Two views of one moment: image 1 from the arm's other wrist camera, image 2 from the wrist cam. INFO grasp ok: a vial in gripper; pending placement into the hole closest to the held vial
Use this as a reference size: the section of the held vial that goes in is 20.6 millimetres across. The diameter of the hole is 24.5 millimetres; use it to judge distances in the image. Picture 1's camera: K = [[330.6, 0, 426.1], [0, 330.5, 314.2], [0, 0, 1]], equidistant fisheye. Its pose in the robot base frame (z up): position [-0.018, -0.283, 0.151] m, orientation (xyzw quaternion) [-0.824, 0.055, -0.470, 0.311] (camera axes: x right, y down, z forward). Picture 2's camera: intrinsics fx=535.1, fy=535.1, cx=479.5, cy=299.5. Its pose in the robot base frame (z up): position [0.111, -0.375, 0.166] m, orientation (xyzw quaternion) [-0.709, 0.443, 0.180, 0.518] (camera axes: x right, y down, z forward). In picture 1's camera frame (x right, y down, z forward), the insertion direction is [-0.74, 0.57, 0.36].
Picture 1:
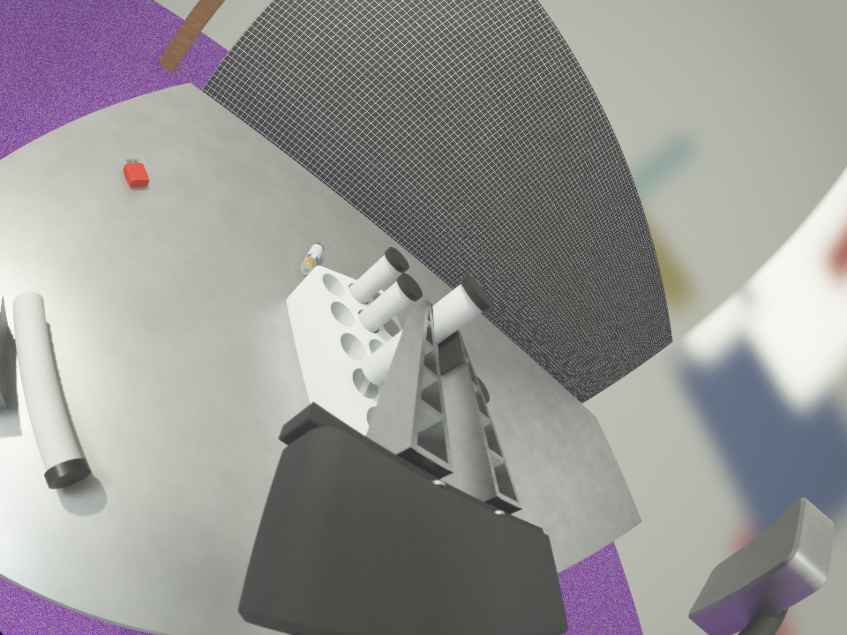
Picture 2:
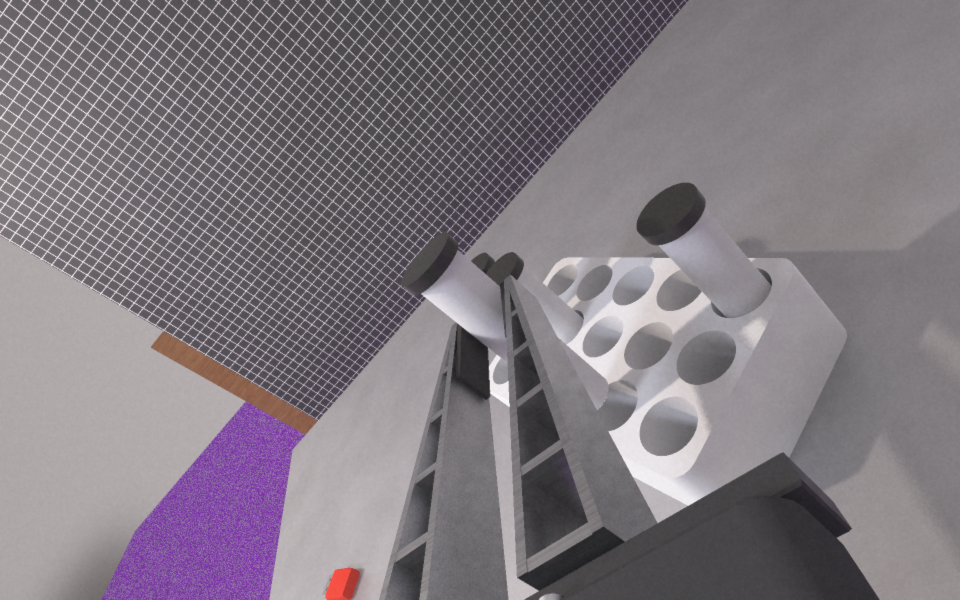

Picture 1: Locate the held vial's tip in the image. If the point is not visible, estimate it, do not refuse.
[372, 372]
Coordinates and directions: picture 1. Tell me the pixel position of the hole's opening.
[365, 383]
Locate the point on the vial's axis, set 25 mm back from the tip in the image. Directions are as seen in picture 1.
[397, 353]
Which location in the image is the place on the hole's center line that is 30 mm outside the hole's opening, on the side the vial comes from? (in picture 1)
[395, 362]
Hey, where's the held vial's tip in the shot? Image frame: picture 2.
[589, 397]
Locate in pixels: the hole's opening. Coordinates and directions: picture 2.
[613, 405]
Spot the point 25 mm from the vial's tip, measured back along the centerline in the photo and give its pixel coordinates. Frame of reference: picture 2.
[550, 364]
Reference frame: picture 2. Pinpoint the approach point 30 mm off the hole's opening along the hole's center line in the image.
[567, 368]
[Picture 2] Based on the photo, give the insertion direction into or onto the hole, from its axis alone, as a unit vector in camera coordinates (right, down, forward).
[0.71, 0.58, 0.40]
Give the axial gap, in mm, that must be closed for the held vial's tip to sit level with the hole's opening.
11.0 mm
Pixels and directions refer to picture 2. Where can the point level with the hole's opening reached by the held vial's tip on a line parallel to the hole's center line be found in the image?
[606, 410]
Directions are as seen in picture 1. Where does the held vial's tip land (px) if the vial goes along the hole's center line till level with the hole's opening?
[361, 380]
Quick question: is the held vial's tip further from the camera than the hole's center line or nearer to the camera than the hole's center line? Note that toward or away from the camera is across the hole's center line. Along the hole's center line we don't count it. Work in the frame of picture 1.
nearer
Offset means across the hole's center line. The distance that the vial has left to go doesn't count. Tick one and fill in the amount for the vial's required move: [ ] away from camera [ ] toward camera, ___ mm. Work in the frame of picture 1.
Away from camera, 2.0 mm
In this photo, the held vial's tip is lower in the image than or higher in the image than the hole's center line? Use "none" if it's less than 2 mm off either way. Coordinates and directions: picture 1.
higher
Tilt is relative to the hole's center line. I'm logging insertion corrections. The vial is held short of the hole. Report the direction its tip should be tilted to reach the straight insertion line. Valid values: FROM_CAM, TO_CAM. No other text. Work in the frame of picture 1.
FROM_CAM
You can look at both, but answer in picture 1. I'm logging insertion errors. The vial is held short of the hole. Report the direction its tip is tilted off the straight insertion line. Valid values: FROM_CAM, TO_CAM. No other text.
TO_CAM
